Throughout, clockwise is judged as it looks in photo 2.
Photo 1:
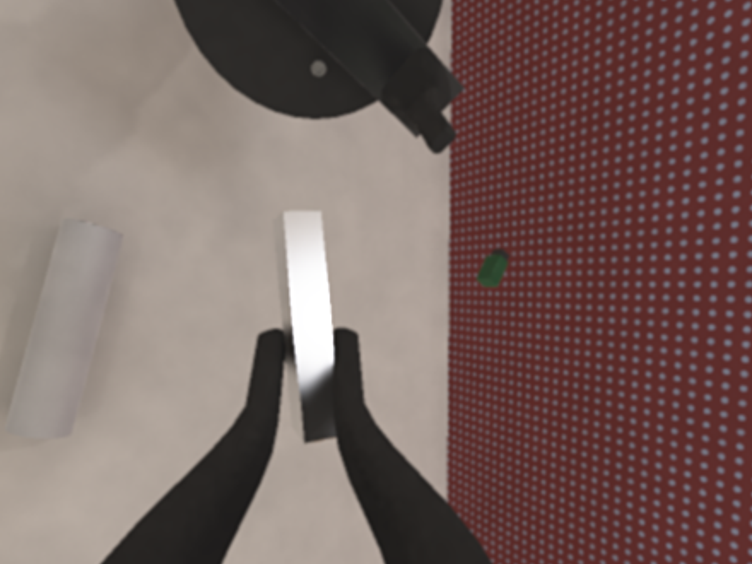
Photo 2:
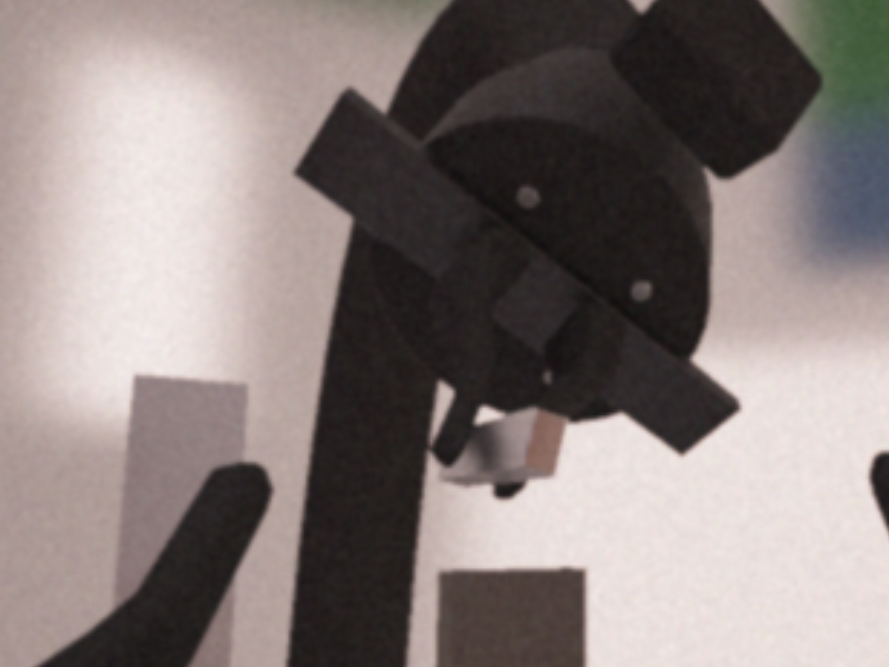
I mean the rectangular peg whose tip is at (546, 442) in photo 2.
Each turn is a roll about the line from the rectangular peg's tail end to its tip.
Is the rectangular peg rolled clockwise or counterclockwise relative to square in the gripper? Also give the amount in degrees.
17 degrees counterclockwise

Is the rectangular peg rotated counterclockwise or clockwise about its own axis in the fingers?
counterclockwise
